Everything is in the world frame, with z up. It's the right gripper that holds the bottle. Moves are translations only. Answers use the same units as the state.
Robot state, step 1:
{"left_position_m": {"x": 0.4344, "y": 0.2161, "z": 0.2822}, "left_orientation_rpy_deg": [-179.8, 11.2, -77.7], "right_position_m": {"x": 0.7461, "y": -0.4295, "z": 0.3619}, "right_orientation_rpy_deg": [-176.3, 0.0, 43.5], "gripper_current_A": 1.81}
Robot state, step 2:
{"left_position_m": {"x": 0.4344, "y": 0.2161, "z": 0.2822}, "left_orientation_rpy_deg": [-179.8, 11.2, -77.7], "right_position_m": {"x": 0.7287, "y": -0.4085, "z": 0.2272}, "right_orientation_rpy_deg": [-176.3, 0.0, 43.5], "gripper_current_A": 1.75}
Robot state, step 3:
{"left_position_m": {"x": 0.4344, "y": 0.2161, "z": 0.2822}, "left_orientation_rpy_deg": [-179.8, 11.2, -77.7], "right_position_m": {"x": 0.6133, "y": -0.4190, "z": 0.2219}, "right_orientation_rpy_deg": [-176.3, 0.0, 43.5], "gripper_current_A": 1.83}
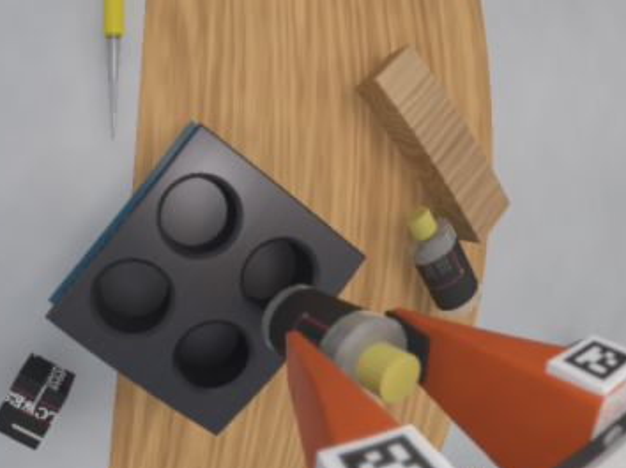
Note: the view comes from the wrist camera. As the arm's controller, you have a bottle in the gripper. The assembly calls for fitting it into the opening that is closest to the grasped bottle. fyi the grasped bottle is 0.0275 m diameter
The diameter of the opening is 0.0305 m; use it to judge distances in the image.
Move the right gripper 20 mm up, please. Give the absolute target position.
{"x": 0.6133, "y": -0.4190, "z": 0.2419}

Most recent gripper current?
1.83 A

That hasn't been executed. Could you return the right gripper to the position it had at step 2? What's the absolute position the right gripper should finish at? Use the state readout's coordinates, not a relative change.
{"x": 0.7287, "y": -0.4085, "z": 0.2272}
